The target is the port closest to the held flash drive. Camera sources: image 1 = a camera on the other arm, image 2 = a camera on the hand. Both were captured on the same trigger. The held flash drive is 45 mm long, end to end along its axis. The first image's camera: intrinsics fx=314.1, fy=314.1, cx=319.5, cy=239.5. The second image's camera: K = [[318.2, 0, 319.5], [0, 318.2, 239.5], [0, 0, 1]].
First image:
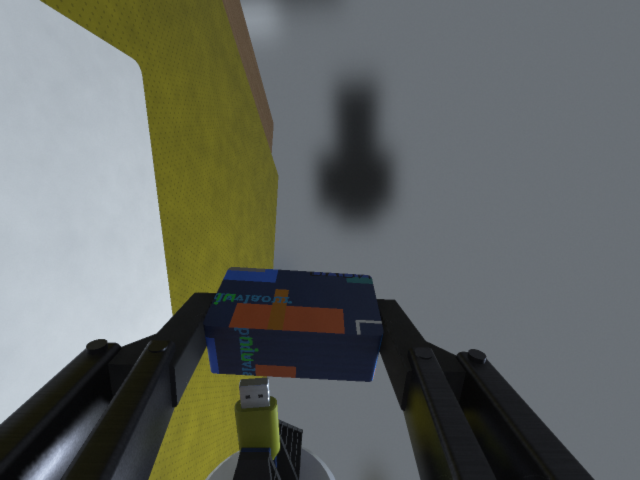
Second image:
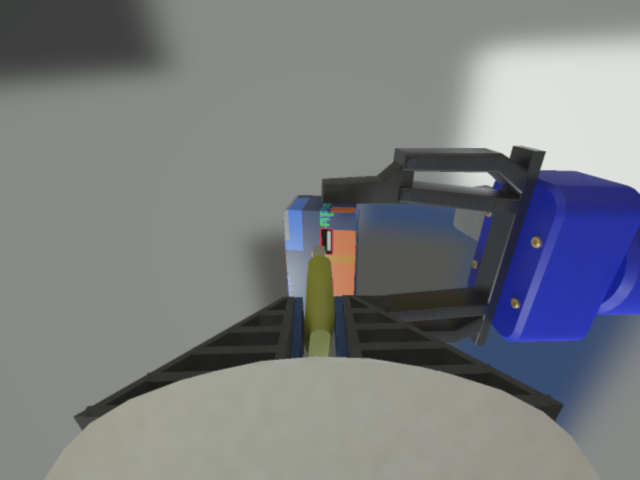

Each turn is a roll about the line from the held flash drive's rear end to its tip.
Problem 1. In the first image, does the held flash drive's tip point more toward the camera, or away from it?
toward
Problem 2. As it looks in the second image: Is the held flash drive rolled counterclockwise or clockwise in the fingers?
clockwise
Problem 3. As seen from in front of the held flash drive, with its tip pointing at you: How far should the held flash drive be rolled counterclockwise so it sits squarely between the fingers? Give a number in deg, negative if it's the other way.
-5.9
